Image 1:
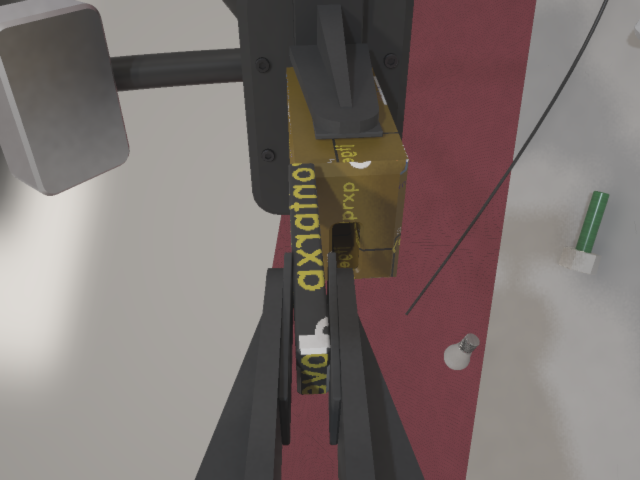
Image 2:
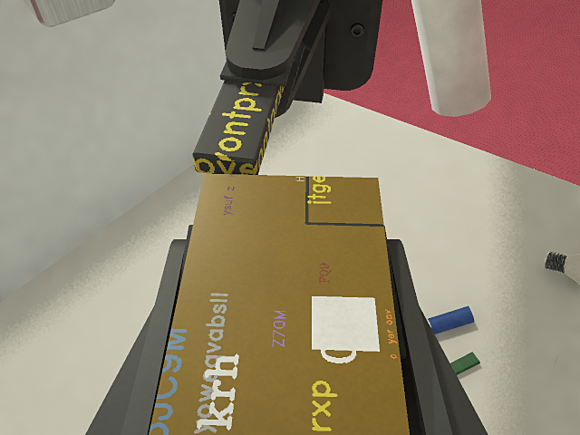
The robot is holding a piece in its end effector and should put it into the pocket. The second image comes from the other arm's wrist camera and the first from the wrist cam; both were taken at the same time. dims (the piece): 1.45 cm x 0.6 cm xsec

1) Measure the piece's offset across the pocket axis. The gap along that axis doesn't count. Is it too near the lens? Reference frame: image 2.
Yes

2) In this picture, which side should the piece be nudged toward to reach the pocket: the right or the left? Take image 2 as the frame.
It should be nudged toward the right.

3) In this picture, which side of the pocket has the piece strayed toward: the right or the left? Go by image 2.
It has strayed toward the left.

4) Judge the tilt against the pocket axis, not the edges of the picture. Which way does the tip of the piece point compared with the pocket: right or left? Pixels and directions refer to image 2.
Left

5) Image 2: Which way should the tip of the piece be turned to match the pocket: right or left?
Right
